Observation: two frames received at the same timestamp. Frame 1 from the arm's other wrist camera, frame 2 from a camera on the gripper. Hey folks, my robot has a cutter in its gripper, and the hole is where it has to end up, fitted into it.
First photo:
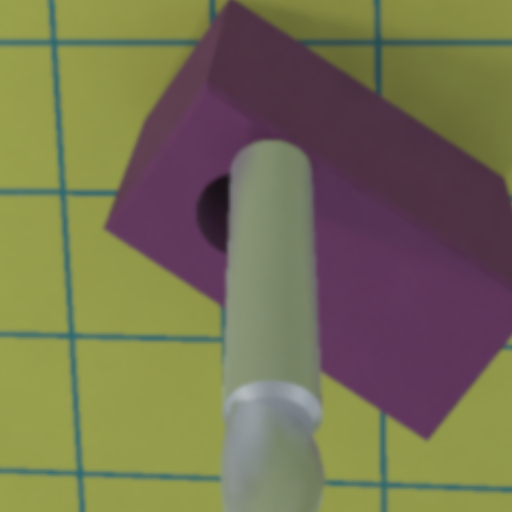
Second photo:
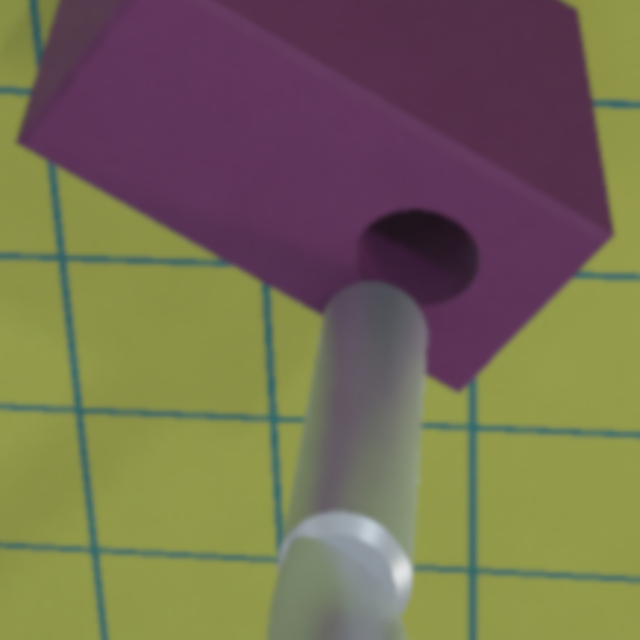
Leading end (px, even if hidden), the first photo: [271, 166]
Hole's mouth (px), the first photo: [241, 214]
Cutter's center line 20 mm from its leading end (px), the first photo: [271, 277]
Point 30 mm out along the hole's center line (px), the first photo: [221, 337]
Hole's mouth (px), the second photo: [417, 258]
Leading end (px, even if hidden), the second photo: [374, 326]
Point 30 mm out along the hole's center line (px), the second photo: [420, 509]
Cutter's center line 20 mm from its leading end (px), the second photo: [361, 436]
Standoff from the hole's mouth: 1.4 mm
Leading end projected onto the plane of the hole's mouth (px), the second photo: [374, 316]
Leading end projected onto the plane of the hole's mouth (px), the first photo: [271, 161]
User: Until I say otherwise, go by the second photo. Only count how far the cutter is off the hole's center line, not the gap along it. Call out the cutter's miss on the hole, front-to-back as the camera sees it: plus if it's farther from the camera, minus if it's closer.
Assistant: +8.2 mm
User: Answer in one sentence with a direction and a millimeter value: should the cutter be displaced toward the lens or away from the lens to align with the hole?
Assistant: It should be displaced 8.2 mm toward the lens.
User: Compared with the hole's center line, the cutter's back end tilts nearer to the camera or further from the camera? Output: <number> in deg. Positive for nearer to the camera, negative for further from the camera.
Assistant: 17
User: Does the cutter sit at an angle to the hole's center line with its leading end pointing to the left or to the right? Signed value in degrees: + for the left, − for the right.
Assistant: -3
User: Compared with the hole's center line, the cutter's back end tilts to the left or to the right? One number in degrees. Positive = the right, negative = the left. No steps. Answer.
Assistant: -3
